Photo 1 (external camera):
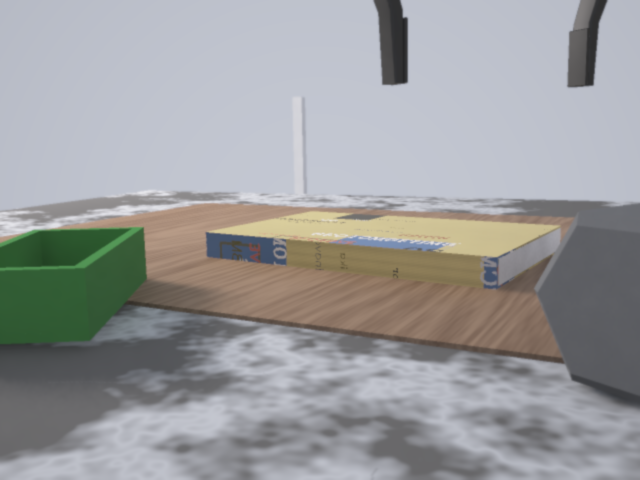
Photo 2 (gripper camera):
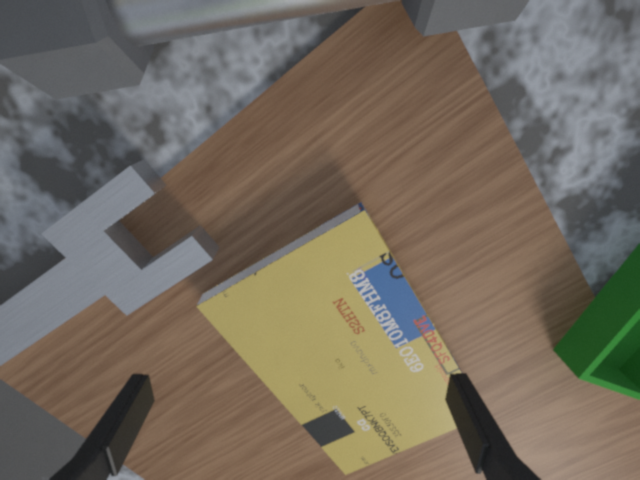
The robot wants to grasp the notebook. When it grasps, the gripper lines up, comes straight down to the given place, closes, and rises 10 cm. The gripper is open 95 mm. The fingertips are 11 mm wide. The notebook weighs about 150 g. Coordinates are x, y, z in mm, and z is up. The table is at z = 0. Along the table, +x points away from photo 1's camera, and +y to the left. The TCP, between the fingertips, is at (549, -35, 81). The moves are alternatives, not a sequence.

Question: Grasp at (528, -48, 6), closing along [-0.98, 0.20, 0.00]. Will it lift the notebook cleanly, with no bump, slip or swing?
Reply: No.

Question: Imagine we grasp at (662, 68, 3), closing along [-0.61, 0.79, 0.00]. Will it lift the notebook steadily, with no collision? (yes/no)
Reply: no
